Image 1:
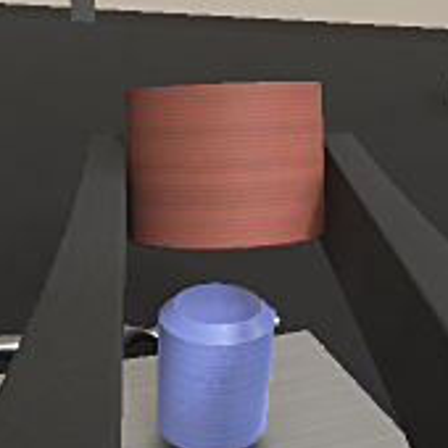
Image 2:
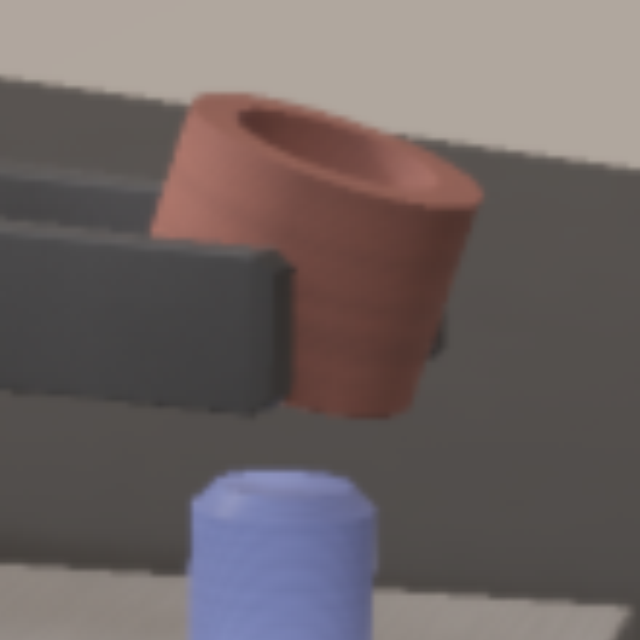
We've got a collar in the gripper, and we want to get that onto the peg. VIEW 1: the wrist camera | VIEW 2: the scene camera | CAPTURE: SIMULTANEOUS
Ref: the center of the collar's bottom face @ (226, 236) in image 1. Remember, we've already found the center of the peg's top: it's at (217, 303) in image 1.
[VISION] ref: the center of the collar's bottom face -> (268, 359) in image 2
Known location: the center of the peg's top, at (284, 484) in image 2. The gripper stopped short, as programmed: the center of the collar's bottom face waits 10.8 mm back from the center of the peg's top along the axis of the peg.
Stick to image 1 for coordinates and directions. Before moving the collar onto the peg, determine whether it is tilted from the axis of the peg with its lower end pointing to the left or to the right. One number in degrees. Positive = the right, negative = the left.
4

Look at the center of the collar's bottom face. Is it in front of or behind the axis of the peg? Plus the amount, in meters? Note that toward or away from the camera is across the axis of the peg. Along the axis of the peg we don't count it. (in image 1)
0.001 m in front

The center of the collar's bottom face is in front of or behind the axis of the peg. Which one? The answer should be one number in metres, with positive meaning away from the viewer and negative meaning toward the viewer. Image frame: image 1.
-0.001

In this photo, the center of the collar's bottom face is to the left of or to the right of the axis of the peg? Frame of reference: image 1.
right

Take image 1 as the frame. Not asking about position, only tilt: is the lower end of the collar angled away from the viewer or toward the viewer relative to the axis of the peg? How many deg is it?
17° toward
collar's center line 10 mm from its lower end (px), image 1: (224, 159)
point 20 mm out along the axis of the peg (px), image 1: (223, 165)
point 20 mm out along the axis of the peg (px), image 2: (290, 253)
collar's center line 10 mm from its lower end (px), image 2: (304, 251)
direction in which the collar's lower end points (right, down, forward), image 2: [-0.32, 0.89, 0.32]
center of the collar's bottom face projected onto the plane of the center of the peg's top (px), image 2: (265, 483)
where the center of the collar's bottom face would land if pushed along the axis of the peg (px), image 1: (222, 308)
